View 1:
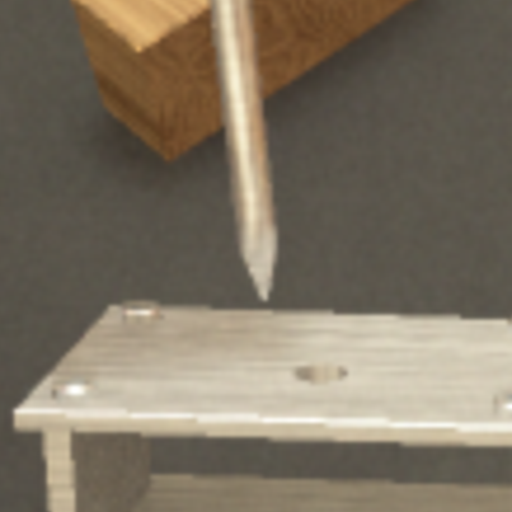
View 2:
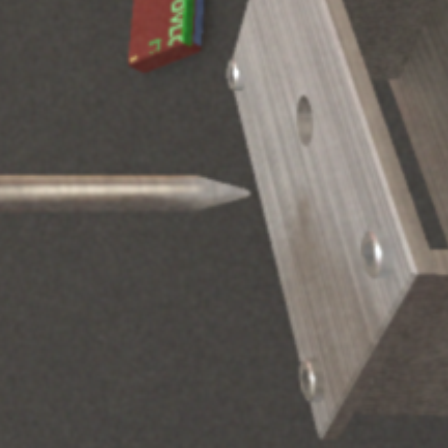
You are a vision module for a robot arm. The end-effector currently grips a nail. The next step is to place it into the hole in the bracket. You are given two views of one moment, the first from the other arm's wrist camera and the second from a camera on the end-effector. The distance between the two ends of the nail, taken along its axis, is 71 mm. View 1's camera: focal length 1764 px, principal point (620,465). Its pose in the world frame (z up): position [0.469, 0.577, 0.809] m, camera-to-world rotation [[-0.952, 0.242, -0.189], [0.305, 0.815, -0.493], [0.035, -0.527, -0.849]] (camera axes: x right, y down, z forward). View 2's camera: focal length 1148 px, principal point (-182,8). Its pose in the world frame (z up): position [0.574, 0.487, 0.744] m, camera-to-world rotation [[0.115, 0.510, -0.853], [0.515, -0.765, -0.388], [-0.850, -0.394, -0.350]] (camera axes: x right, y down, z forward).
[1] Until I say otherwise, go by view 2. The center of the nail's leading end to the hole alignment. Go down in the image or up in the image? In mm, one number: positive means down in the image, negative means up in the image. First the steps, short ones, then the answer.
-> Tip at (248,193), hole at (304,121)
Gap along the axis ≈ 7.5 mm
Pushed straight in, it lands at (308,193)
Its miss has a component of 72.5 px down in the image
Scale that way ≈ 7.69 px/mm
Offset = 72.5 / 7.69 = 9.4 mm
Answer: -9.4
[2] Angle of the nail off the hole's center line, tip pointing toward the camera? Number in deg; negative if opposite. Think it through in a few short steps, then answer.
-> If it were straight, the nail would be seen about 75° from end-on
It's seen about 70° from end-on
Its rear end leans 75 - 70 = 5° toward the camera, so its tip points away from the camera
Answer: -5
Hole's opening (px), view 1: (320,373)
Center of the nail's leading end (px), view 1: (264,298)
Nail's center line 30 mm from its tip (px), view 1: (236,56)
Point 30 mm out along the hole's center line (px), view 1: (314,127)
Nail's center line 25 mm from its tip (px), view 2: (57,193)
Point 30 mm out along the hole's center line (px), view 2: (72,121)
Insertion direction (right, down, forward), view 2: [0.99, -0.01, -0.10]
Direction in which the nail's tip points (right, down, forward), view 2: [1.00, 0.00, 0.00]
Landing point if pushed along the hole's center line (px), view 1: (266,356)
